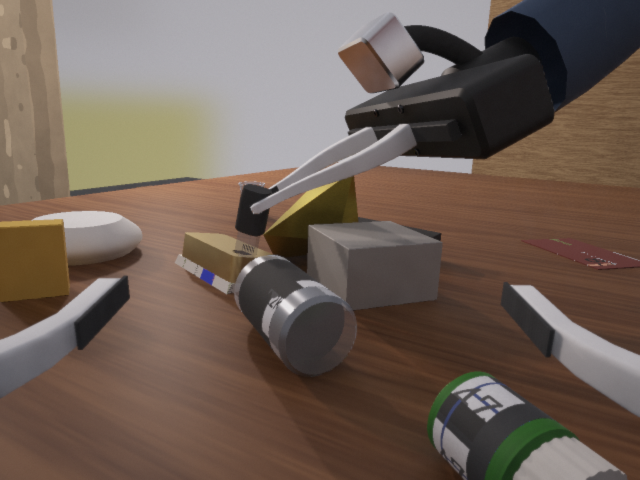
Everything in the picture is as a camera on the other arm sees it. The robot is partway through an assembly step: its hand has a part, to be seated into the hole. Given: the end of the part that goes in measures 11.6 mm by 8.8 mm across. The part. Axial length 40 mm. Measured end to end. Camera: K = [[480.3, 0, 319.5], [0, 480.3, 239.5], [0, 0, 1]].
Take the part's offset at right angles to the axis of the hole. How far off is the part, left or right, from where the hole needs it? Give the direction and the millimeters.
1.9 mm right
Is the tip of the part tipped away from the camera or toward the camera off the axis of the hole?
Away
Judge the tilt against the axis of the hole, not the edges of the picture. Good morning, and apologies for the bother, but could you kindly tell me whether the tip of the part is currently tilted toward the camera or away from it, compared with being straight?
Away
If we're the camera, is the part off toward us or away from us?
toward us
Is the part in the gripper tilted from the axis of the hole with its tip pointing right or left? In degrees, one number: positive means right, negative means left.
-2.2
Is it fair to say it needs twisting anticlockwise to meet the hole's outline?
No
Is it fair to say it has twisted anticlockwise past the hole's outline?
Yes
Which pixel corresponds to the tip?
(245, 253)
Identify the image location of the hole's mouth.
(242, 252)
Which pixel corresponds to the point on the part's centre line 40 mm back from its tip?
(257, 189)
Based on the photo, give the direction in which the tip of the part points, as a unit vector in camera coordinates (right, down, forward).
[-0.23, 0.90, 0.36]
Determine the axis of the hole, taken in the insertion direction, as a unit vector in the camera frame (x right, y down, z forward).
[-0.16, 0.98, 0.14]
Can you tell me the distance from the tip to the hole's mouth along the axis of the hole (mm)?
1.5 mm
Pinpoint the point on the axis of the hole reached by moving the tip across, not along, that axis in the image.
(242, 250)
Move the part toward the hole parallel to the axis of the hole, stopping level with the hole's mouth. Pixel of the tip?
(245, 256)
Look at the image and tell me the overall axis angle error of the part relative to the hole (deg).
14.2 degrees
